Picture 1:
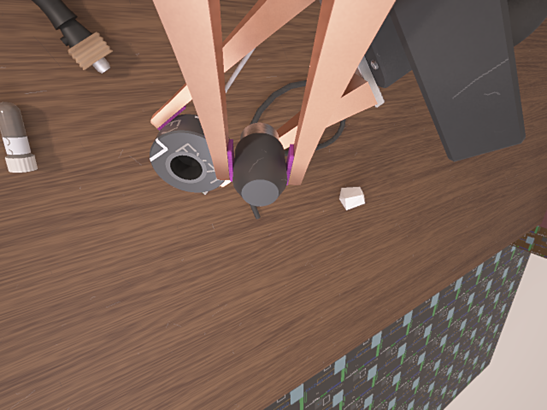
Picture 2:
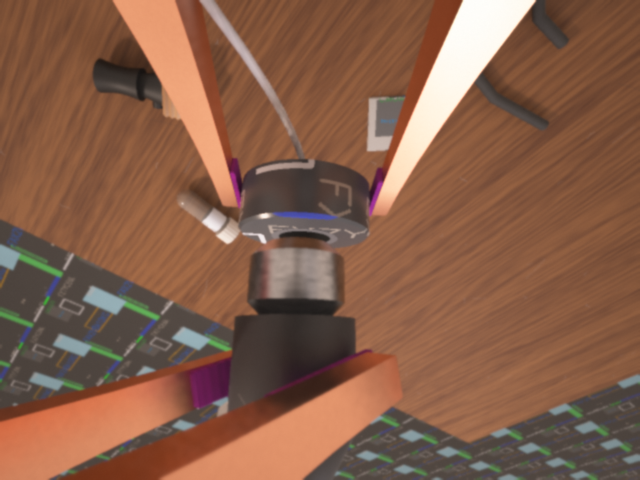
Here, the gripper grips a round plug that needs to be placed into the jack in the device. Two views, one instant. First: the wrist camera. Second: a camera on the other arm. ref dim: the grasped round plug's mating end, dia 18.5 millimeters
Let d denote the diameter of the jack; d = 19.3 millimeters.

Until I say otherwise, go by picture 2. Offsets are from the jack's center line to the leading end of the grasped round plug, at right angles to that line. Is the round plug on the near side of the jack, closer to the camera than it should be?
Yes
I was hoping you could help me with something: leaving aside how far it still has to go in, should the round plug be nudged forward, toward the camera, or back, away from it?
back
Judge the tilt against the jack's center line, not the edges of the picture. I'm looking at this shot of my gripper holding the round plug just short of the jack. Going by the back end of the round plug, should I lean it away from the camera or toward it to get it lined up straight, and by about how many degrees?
Away from the camera, 2°
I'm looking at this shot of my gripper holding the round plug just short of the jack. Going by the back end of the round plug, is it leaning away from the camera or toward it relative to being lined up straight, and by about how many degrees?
Toward the camera, 2°
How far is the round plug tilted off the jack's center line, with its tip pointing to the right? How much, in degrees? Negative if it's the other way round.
-2
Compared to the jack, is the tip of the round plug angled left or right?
Left.
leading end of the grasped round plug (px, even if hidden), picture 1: (259, 136)
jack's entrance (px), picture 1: (186, 168)
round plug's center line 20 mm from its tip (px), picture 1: (259, 162)
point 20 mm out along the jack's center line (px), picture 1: (178, 190)
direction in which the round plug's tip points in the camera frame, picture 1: [-0.04, -0.73, 0.69]
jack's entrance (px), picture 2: (304, 237)
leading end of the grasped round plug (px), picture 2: (298, 246)
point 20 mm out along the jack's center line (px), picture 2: (301, 291)
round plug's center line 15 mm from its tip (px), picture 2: (295, 323)
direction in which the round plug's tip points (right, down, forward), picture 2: [0.01, -0.96, 0.28]
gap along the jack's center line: 16 mm
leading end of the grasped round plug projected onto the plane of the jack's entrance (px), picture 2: (302, 171)
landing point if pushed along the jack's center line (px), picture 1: (260, 119)
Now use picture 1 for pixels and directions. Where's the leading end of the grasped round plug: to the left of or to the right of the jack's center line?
right
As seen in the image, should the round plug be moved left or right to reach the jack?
Left
